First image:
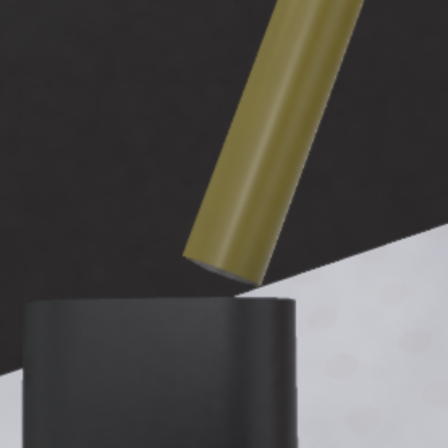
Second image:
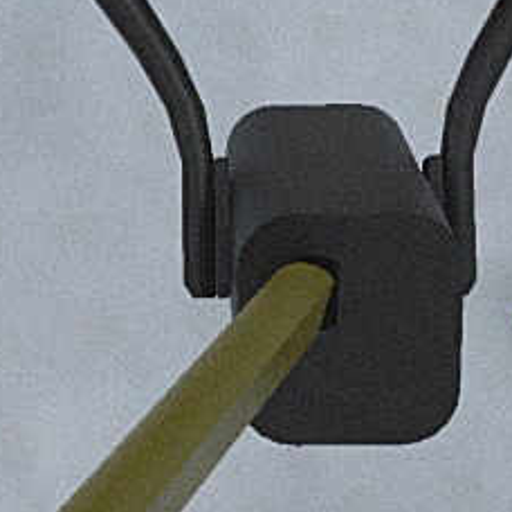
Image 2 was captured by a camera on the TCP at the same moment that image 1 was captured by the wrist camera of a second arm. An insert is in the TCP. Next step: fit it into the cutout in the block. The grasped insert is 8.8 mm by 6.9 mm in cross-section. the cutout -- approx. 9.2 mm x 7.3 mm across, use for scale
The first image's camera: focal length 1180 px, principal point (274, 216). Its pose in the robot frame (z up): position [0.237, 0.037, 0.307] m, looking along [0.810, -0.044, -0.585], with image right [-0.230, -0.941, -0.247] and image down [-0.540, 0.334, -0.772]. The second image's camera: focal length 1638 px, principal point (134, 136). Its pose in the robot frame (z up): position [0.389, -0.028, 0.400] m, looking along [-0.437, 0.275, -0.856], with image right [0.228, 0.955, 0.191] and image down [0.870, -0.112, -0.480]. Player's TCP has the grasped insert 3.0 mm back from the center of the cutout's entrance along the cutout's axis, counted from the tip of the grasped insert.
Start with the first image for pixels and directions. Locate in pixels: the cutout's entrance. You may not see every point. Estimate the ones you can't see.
(205, 302)

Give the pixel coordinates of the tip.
(217, 270)

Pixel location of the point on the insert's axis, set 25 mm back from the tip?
(304, 35)

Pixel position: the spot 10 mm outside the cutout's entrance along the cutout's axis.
(204, 200)

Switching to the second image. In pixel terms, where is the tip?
(304, 300)

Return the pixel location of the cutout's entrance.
(313, 294)

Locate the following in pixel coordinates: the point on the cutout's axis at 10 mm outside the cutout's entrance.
(320, 326)

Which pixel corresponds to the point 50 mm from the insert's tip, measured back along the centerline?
(135, 503)

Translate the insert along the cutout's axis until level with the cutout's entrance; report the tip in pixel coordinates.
(302, 290)

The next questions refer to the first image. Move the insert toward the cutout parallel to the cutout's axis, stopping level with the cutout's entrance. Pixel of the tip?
(218, 301)

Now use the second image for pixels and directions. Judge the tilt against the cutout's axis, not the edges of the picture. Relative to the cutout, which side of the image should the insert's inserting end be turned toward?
Left

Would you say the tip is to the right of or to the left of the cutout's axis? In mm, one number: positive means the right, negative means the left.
-1.2

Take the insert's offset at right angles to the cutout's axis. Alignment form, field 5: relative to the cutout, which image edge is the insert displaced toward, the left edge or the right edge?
Left edge

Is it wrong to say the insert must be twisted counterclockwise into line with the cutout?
No

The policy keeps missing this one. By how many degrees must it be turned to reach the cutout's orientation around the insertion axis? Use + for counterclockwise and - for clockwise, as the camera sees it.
16.1°

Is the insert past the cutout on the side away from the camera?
No

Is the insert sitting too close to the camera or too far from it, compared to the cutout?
Too close

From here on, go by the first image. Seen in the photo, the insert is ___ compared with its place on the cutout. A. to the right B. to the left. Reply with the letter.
A

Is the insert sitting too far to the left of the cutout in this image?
No
